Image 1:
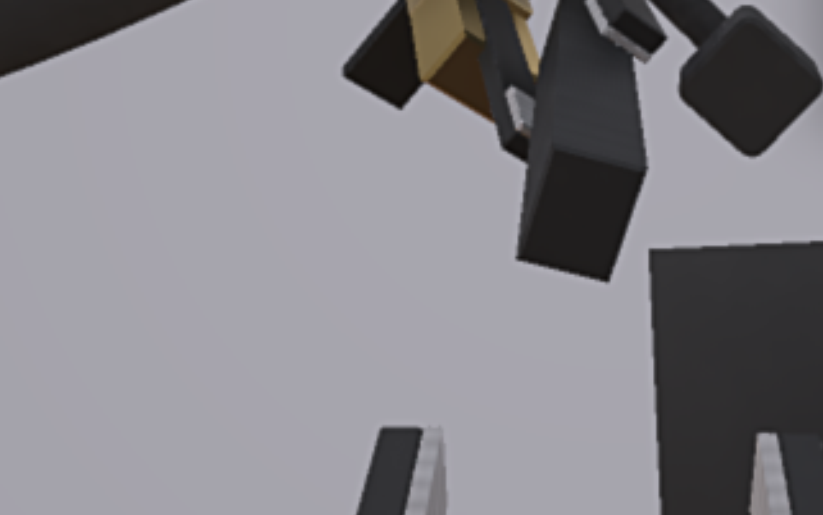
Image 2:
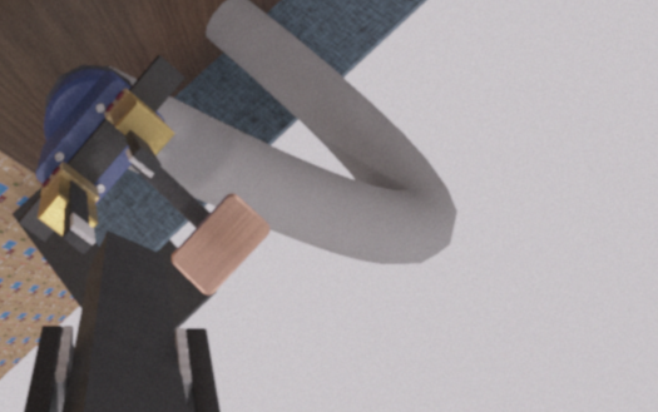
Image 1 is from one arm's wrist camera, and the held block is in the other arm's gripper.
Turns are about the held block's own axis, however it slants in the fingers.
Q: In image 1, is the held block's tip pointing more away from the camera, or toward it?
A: Toward
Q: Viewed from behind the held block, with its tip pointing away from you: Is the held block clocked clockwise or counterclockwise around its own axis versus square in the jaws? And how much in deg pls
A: 23.4° clockwise
